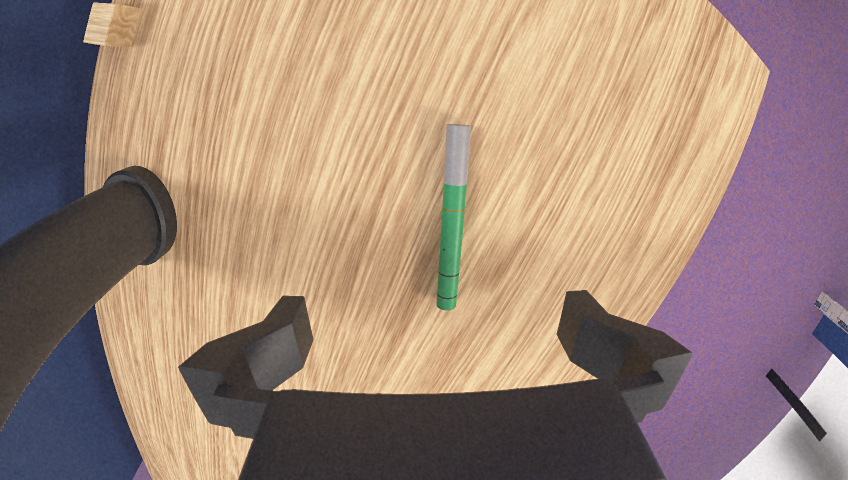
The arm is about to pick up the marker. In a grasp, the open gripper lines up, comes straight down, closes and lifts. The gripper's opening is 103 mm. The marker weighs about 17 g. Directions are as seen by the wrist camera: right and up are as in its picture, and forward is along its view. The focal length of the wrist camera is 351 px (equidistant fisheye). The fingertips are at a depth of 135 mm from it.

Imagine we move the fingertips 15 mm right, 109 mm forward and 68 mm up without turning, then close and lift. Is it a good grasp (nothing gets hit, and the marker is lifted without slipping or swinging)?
Yes

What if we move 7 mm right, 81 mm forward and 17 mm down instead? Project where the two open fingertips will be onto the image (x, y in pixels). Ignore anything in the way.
(362, 317) and (523, 313)

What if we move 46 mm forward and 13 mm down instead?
(337, 324) and (528, 320)

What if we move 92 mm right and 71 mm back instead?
(633, 386) and (826, 323)

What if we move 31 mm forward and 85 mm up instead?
(330, 132) and (535, 131)
